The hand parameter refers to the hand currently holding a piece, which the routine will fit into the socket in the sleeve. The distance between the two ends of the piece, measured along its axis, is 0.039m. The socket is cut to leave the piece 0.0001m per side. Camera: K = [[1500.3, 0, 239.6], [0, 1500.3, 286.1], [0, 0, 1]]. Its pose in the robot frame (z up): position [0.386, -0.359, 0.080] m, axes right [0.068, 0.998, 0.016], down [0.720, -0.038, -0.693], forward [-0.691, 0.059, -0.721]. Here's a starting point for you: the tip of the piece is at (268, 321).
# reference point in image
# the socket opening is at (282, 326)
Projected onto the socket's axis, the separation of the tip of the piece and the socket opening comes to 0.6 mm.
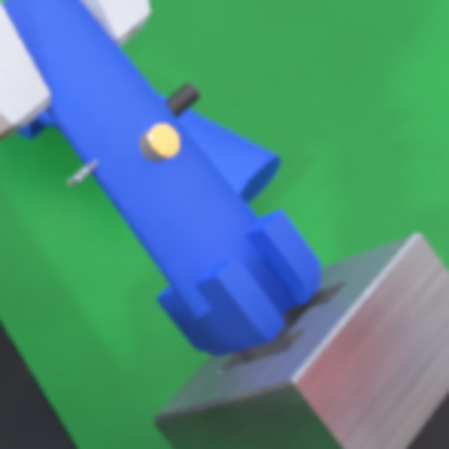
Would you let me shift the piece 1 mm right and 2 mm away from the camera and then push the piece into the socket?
Not yet. That move goes the wrong way. Shift the piece 1 mm right and 2 mm toward the camera. Then push it straight in.
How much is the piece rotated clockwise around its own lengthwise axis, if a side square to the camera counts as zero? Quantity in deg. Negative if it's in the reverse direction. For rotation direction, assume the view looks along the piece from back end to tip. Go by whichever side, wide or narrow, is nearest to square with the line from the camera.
-35
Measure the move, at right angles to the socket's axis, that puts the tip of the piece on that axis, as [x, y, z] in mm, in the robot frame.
[1.6, 0.8, 1.7]
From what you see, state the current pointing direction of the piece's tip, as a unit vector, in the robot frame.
[0.44, 0.57, -0.69]
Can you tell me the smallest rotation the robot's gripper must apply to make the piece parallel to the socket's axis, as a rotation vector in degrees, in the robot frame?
[0, 0, 0]
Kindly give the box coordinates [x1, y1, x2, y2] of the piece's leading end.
[223, 288, 314, 355]
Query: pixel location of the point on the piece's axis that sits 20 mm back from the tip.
(144, 159)
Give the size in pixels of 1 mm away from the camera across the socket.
2.8
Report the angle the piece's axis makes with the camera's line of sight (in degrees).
75
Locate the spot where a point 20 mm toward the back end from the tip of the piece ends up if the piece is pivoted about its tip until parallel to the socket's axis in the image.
(144, 159)
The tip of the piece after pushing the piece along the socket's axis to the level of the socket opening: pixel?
(272, 326)
